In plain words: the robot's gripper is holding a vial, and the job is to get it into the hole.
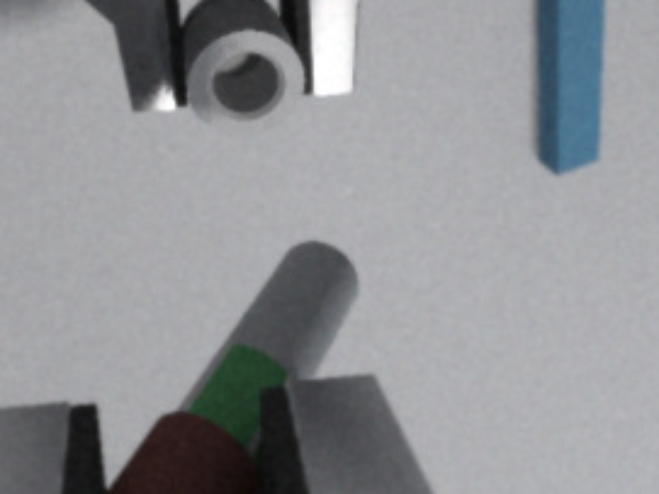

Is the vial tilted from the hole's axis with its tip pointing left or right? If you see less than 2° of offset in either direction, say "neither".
right
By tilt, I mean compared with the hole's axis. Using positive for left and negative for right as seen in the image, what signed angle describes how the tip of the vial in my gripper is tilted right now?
-33.2°
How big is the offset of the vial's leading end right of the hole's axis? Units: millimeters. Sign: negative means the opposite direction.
2
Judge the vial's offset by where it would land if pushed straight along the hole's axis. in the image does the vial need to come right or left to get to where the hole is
left
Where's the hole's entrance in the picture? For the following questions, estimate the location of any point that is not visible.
[246, 85]
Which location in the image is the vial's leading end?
[323, 272]
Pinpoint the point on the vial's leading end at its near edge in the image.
[316, 241]
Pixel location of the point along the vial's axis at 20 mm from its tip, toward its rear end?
[251, 389]
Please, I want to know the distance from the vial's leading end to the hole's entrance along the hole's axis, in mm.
56
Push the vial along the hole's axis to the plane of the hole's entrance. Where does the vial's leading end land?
[256, 78]
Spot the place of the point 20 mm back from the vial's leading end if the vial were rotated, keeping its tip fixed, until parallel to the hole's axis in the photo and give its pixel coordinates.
[368, 401]
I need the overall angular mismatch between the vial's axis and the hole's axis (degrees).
34.4
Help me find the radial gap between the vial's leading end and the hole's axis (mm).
2
